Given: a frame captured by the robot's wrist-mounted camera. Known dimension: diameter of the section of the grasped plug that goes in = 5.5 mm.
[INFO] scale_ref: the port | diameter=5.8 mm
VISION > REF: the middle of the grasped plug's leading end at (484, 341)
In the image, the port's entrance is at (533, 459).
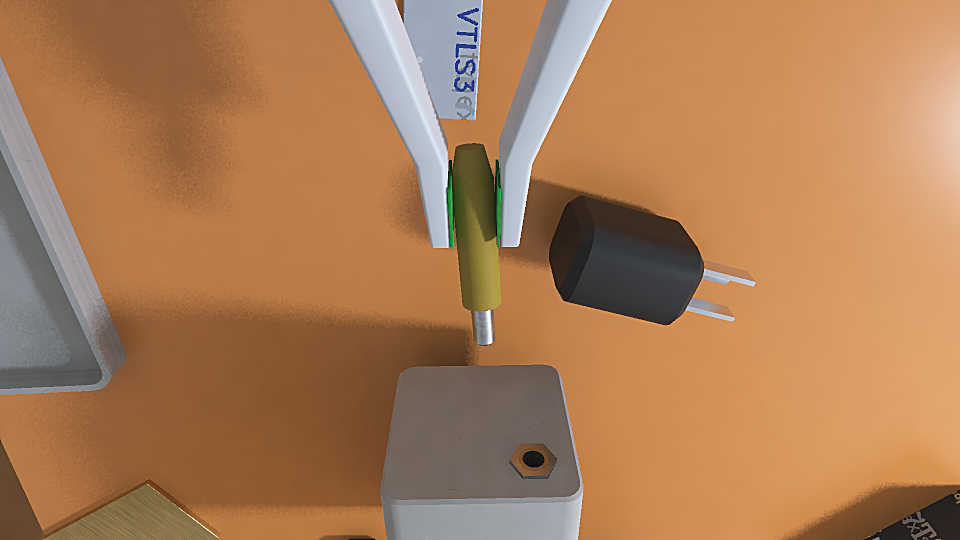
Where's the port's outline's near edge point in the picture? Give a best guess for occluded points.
(533, 467)
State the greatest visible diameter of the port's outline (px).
22 px
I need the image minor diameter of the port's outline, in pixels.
17 px
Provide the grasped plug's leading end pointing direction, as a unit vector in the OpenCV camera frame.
[0.07, 0.90, 0.42]
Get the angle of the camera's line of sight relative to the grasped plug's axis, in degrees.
58 degrees
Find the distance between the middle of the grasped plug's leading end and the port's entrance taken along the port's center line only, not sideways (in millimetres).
34.2 mm
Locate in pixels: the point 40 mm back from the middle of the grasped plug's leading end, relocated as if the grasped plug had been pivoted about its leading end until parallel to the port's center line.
(483, 188)
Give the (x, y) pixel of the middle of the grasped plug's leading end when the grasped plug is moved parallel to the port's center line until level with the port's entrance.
(485, 443)
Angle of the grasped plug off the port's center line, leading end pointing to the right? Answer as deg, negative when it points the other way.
4
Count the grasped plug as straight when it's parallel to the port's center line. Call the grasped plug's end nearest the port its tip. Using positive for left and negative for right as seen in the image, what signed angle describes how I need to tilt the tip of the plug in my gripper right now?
4°
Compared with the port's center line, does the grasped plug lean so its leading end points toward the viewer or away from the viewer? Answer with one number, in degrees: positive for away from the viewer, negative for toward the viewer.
-4
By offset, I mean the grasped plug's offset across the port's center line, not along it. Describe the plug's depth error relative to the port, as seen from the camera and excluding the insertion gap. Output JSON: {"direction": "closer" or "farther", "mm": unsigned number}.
{"direction": "farther", "mm": 5.0}
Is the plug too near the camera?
No
